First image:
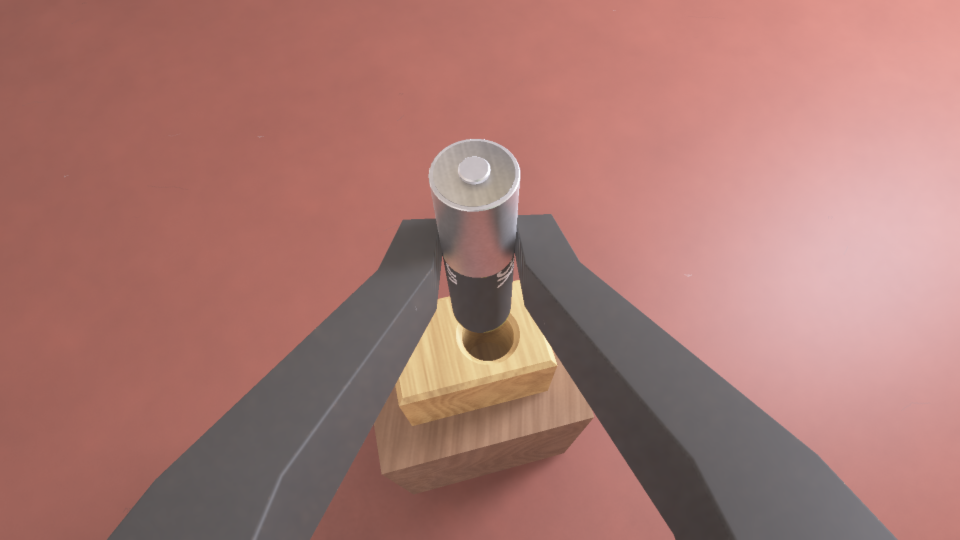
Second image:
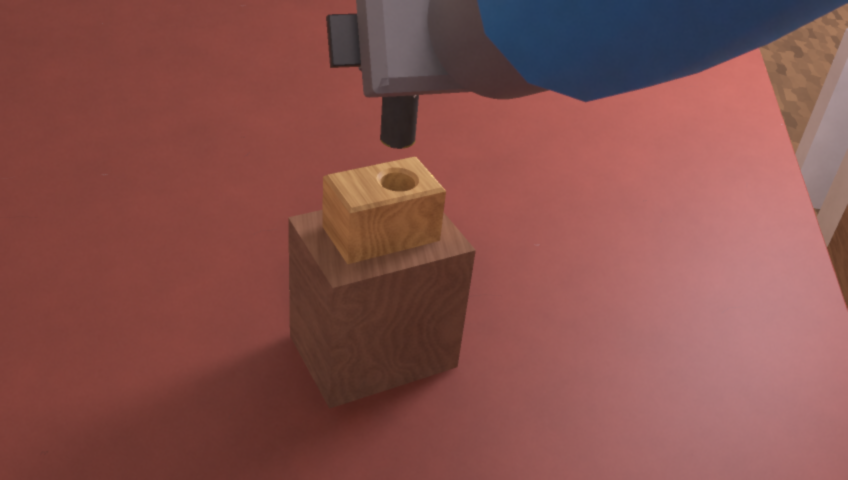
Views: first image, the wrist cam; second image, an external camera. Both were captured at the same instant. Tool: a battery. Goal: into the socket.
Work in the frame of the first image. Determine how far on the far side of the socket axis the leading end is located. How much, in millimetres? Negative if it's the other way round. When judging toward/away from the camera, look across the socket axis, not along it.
0
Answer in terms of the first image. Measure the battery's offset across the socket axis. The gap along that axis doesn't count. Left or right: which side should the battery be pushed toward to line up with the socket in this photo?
right
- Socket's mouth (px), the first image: (487, 333)
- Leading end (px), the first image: (481, 305)
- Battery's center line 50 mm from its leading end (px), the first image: (476, 215)
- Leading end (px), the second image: (397, 139)
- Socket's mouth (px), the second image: (397, 179)
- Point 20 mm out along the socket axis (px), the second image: (400, 147)
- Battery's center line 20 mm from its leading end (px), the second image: (399, 105)
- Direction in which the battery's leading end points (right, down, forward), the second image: [-0.07, 0.78, 0.62]
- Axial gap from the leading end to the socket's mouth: 25 mm
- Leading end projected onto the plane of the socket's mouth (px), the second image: (394, 179)
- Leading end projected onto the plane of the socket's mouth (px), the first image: (482, 334)
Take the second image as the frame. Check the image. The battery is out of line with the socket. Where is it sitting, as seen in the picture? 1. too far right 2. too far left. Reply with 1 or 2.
2
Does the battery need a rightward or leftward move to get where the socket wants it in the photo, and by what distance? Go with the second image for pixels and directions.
Rightward, 2 mm
